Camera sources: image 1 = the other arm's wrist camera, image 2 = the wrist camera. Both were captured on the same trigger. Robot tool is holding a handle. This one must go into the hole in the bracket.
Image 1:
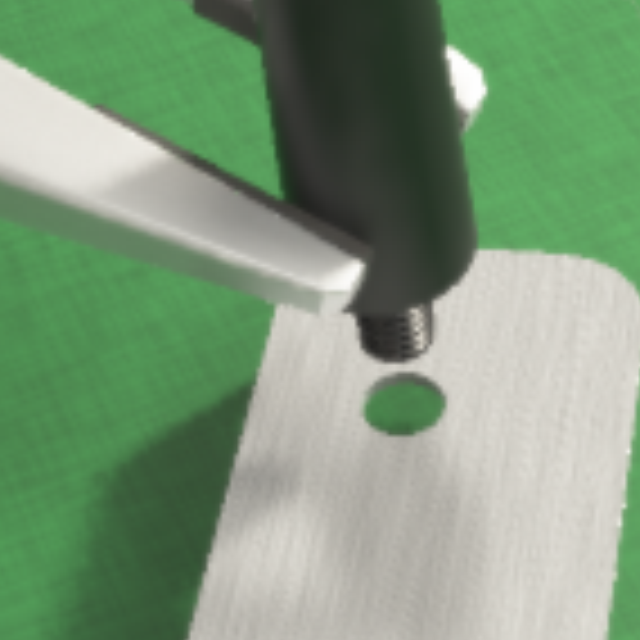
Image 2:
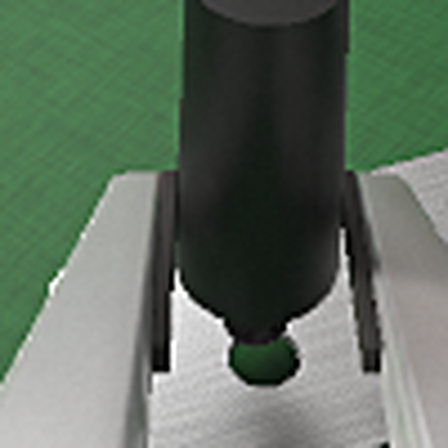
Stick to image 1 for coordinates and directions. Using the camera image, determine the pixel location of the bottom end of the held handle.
[398, 337]
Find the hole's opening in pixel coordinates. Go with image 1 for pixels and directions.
[403, 403]
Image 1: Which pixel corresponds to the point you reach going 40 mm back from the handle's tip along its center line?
[357, 76]
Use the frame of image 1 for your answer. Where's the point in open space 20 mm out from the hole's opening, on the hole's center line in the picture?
[395, 290]
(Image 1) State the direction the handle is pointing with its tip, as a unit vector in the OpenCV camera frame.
[0.13, 0.52, 0.85]
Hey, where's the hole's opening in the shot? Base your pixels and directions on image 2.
[264, 357]
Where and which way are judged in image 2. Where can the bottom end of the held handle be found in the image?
[254, 320]
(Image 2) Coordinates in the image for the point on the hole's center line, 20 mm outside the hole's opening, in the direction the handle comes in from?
[262, 274]
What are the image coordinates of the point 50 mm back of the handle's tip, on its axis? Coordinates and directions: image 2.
[264, 80]
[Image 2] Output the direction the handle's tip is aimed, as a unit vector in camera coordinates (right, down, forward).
[0.00, 0.65, 0.76]
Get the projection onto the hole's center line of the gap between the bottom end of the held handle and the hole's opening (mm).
10.5 mm
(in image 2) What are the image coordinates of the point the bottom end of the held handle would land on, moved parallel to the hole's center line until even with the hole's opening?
[256, 361]
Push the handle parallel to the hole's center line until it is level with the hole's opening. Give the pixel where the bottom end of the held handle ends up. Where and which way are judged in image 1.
[402, 395]
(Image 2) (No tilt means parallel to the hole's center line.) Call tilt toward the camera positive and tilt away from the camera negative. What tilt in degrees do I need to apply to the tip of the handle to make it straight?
+2.8°
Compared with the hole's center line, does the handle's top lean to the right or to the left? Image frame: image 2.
right
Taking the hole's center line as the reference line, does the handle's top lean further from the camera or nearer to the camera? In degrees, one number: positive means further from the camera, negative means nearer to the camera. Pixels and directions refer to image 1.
-0.5
